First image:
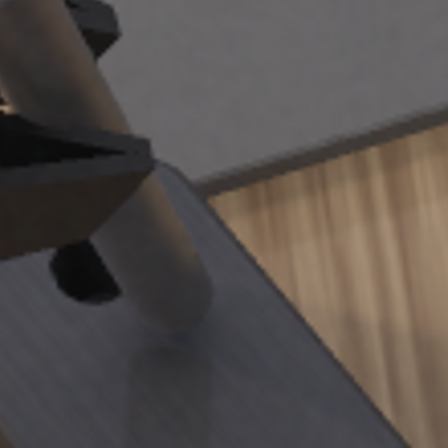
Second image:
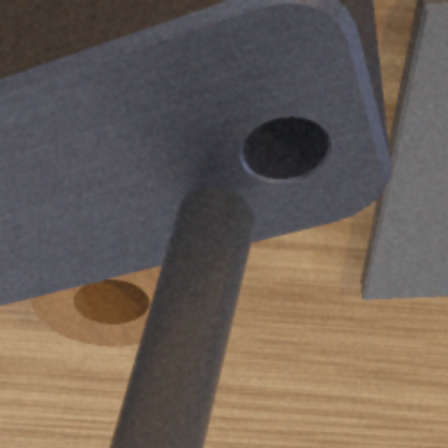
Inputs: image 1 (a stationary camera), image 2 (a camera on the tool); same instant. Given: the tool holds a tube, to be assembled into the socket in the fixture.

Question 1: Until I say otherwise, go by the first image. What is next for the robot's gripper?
Swing the tube's tail end 6.0° right and 12.9° away from the camera, pivoting on its tip. Shift the tube 9 mm left and 7 mm away from the camera. Then push it straight in.
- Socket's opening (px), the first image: (95, 264)
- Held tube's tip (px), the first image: (171, 292)
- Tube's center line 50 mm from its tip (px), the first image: (112, 189)
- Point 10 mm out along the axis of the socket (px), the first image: (89, 225)
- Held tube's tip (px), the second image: (216, 219)
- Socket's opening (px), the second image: (285, 151)
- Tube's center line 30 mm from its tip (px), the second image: (167, 406)
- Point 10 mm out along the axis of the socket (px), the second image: (289, 218)
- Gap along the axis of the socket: 4 mm
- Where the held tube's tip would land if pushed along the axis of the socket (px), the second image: (215, 196)
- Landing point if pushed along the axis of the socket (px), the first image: (173, 306)
